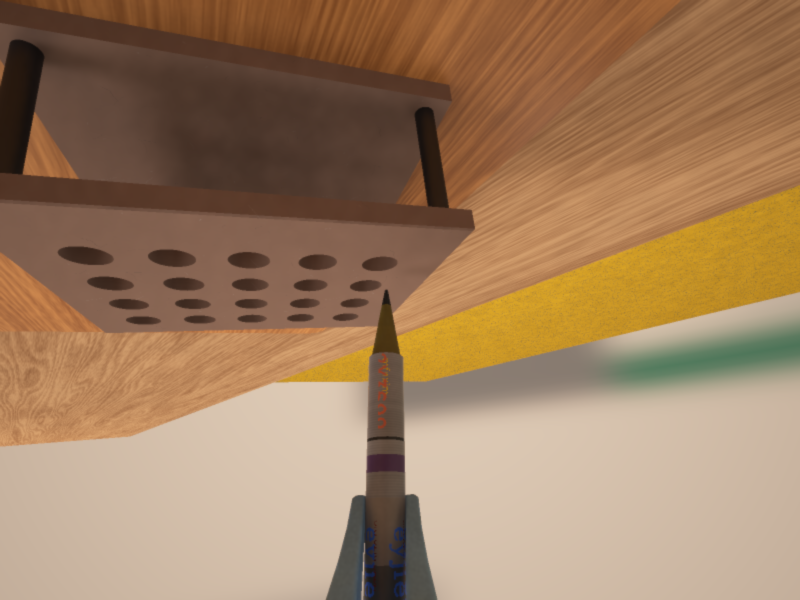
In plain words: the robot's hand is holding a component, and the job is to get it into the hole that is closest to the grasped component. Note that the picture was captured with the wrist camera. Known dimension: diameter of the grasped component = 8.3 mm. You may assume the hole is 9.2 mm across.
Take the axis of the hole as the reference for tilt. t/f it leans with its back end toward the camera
true
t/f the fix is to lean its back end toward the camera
false
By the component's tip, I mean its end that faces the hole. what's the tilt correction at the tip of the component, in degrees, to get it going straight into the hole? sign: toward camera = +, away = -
+10°
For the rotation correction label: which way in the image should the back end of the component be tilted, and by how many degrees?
Right, 5°
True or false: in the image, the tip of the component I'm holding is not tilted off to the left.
True
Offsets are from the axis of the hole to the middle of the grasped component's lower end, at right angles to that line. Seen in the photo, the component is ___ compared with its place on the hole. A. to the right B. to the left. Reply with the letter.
A
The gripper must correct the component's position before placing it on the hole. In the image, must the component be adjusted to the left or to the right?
To the left
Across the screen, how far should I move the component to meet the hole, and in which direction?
1.0 mm to the left
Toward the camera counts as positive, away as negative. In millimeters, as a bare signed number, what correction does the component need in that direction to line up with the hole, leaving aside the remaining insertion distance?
5.3
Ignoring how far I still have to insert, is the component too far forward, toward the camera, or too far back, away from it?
It's too far back.
